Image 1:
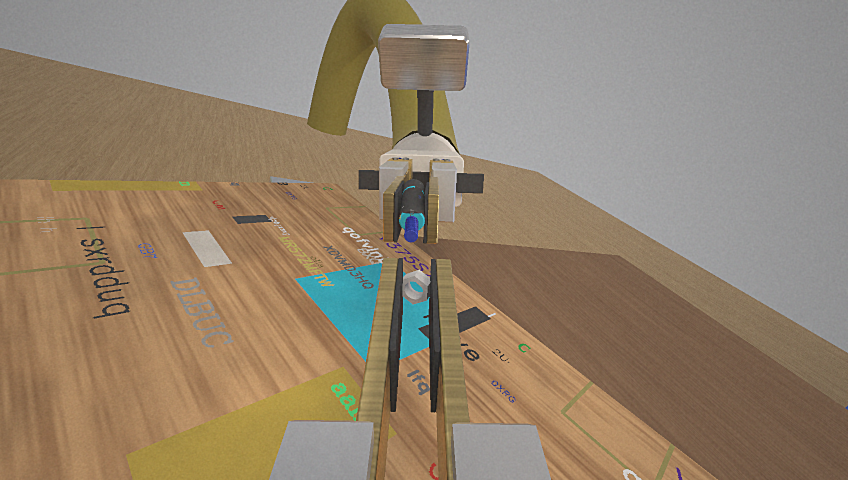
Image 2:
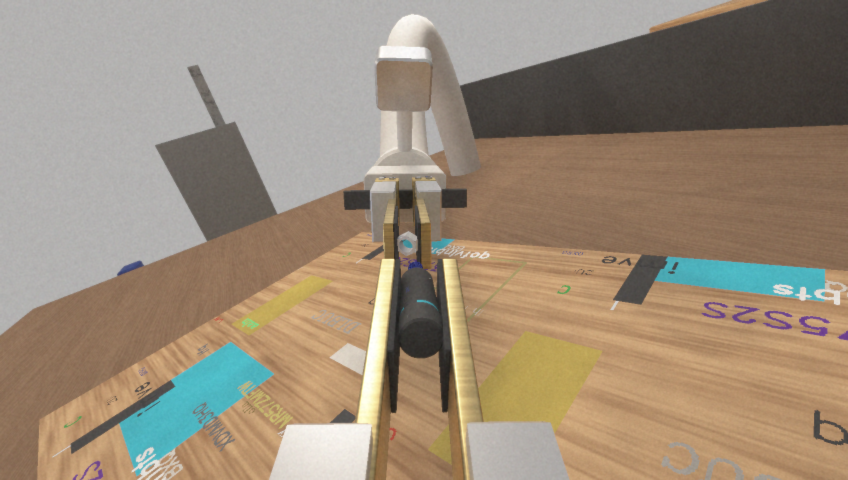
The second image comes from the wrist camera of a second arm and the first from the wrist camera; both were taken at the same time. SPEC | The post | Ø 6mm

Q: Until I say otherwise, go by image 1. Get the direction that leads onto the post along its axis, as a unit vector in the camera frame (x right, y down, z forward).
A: [0.00, -0.50, 0.87]
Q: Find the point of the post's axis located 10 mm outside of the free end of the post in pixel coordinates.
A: (410, 248)
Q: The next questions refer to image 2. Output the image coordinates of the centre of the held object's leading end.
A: (405, 246)
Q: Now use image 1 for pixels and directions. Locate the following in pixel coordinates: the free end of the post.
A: (411, 236)
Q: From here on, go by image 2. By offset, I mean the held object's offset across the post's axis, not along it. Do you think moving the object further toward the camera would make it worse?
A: No
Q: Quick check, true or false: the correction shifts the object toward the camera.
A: True
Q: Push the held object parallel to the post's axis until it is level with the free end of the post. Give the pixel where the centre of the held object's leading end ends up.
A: (406, 270)
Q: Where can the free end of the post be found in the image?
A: (415, 268)
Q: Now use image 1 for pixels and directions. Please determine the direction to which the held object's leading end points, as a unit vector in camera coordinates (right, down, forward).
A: [0.33, -0.36, 0.87]
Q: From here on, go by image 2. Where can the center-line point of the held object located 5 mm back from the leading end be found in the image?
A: (409, 241)
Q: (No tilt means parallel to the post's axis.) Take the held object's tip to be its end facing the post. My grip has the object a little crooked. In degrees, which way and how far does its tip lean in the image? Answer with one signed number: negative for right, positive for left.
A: 20°
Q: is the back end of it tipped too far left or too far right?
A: right
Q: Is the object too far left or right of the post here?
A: left
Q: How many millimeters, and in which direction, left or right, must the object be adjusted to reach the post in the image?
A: 4 mm, right
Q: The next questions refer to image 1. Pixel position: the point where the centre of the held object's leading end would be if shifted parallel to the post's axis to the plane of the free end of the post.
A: (419, 238)
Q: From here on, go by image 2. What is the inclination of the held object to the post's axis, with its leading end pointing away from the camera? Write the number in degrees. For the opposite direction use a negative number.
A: 6
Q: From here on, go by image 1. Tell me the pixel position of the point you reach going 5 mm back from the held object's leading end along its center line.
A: (413, 290)
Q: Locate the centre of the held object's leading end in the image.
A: (418, 283)
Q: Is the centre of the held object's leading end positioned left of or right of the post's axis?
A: right
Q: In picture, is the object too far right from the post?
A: Yes
